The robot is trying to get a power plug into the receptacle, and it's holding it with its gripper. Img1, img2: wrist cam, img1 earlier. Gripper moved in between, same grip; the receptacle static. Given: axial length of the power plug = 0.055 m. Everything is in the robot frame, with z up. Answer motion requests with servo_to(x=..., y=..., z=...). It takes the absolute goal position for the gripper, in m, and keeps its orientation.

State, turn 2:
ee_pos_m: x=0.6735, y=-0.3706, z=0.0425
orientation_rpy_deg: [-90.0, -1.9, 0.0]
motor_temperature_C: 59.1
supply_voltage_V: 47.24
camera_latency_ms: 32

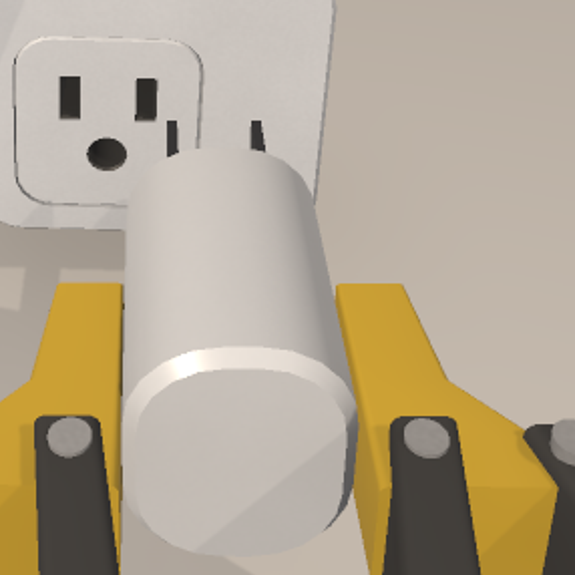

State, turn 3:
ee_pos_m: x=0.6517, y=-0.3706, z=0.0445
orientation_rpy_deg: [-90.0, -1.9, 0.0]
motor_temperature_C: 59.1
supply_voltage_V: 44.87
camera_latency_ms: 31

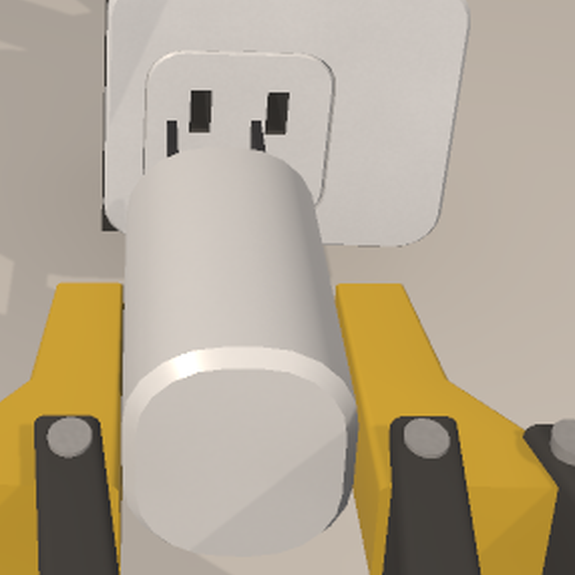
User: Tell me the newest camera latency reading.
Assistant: 31 ms
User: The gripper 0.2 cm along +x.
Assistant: servo_to(x=0.6537, y=-0.3706, z=0.0445)
